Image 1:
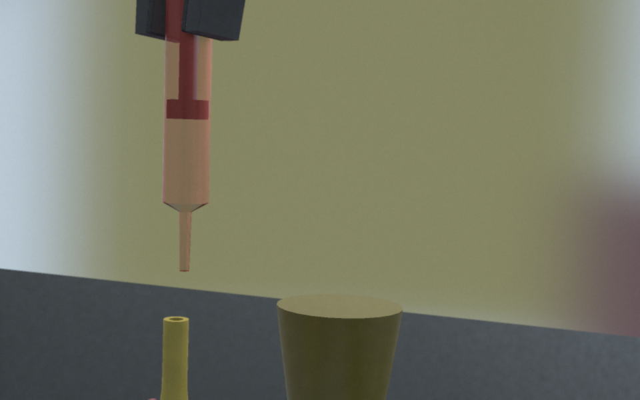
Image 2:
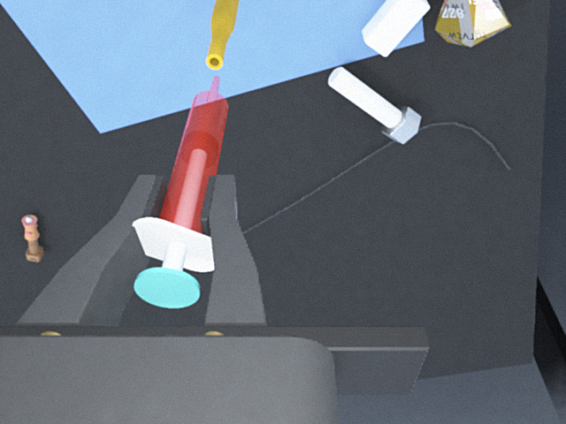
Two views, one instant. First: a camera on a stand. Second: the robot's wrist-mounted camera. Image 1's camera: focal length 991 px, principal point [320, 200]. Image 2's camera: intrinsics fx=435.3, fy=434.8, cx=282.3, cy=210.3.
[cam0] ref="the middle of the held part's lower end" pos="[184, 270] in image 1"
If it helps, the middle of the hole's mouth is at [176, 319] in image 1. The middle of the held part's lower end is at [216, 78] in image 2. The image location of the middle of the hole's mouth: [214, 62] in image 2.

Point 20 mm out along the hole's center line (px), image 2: [209, 84]
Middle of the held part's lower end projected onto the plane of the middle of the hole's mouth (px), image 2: [220, 61]
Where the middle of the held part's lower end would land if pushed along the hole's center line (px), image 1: [182, 320]
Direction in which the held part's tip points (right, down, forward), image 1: [-0.03, 1.00, 0.07]
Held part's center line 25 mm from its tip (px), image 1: [185, 193]
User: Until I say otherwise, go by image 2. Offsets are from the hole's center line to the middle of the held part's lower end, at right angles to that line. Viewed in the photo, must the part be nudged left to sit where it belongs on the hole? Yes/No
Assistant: Yes
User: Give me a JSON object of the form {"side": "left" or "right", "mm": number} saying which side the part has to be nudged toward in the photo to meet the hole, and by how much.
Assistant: {"side": "left", "mm": 2.6}
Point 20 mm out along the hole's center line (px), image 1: [177, 258]
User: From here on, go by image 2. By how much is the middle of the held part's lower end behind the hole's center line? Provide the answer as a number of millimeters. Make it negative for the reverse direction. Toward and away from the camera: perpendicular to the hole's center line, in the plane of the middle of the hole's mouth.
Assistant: -1.3
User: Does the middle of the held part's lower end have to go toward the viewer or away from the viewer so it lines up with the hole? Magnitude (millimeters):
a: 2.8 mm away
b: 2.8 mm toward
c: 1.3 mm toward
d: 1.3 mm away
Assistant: d
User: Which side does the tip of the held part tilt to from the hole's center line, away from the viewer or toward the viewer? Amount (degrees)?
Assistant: 0°
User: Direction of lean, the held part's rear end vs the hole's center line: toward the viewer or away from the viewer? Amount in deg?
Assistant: 0°
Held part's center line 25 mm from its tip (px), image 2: [209, 109]
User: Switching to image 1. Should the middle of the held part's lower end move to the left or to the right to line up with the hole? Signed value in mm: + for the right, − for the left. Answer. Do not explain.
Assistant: -2.2
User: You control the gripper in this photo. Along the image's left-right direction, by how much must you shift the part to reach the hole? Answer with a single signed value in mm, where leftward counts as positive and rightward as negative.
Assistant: +2.2 mm
